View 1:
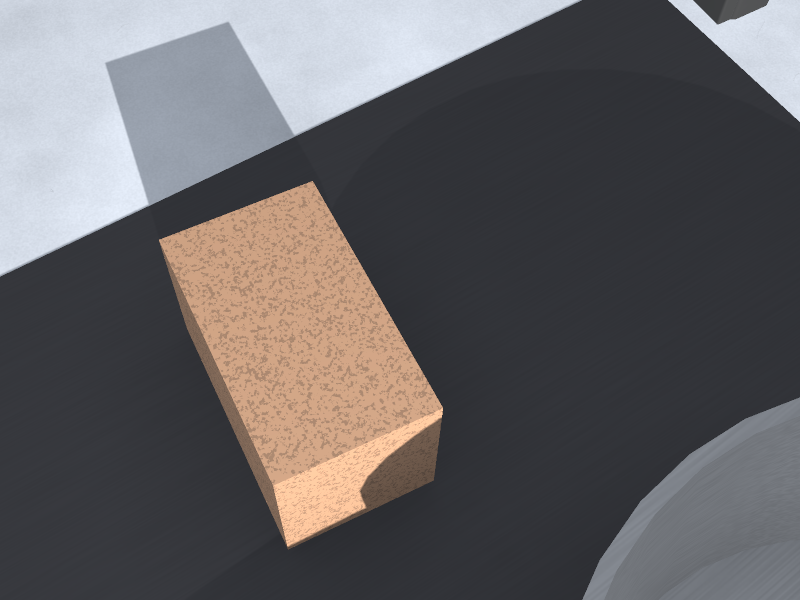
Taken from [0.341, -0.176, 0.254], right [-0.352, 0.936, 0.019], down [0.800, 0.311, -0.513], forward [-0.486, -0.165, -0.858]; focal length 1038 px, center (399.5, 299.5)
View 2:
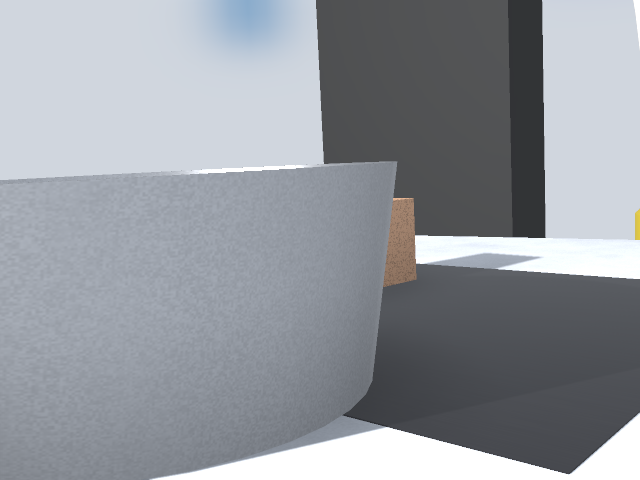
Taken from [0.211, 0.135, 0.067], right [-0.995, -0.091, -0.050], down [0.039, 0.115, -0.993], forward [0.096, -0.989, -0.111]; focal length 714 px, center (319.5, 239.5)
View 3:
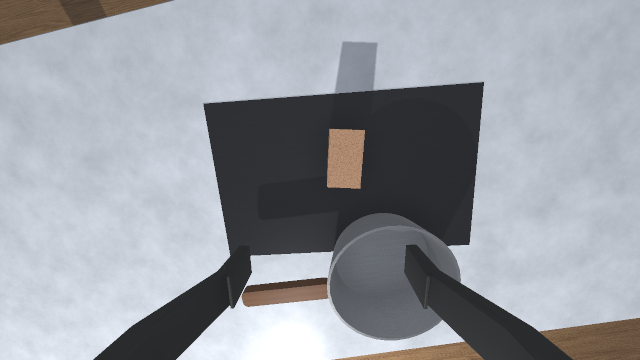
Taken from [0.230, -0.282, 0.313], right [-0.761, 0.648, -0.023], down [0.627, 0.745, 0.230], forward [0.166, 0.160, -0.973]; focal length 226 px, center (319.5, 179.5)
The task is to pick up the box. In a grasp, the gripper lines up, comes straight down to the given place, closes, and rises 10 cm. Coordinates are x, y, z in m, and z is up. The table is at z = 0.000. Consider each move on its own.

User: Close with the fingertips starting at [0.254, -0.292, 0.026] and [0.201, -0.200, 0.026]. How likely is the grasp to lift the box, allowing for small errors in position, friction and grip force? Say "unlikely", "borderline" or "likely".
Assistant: likely

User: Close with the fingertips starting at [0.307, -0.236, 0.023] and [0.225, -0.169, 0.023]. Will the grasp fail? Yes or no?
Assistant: Yes

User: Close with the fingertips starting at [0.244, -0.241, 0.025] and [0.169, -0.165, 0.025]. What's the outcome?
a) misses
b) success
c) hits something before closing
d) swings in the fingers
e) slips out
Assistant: c

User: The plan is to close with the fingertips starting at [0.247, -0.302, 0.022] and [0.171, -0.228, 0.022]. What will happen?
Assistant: It's held firmly, and lifts cleanly.

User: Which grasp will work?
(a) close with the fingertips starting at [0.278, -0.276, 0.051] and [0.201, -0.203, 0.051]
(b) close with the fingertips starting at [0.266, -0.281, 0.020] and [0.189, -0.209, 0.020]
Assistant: (b)

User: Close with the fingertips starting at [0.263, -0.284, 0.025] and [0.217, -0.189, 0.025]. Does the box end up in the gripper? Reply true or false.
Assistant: true

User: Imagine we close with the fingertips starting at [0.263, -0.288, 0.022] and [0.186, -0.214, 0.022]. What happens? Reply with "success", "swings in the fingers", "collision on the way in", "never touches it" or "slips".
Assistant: success

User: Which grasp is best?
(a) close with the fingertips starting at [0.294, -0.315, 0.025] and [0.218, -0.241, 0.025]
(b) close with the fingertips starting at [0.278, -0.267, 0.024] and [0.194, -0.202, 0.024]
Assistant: (b)
